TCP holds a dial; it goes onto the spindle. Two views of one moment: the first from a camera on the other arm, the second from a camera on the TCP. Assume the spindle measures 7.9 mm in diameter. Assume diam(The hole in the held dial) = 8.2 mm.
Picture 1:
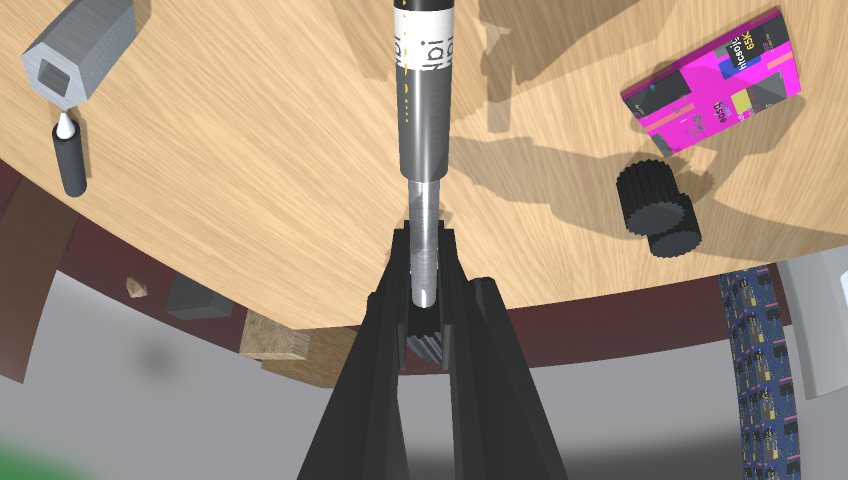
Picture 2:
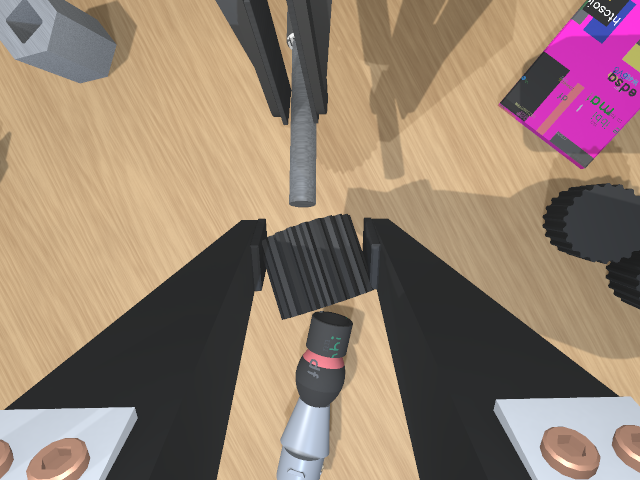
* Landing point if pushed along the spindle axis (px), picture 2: [305, 207]
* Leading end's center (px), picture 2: [304, 230]
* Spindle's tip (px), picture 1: [423, 297]
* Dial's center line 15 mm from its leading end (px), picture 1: [436, 320]
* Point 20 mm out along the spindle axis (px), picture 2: [301, 271]
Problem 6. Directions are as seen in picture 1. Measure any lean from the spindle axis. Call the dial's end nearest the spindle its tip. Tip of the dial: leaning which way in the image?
Left
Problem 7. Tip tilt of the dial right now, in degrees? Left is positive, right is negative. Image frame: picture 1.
+18°
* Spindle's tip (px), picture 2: [302, 204]
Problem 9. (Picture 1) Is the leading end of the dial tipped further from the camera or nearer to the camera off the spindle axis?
Nearer
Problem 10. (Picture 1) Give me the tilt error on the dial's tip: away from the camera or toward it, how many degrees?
Toward the camera, 5°
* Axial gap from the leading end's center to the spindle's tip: 7 mm
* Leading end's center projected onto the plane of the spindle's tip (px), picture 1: [424, 289]
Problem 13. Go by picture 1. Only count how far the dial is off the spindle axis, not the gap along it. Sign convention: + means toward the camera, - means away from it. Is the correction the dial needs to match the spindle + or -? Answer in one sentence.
The correction is +.
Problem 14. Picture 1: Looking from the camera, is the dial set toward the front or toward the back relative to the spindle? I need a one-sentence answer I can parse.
It is set toward the back.
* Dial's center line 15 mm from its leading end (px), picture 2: [320, 278]
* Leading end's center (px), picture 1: [424, 301]
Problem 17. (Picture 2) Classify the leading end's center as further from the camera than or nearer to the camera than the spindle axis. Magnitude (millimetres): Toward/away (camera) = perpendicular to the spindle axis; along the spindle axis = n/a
Further, 3 mm
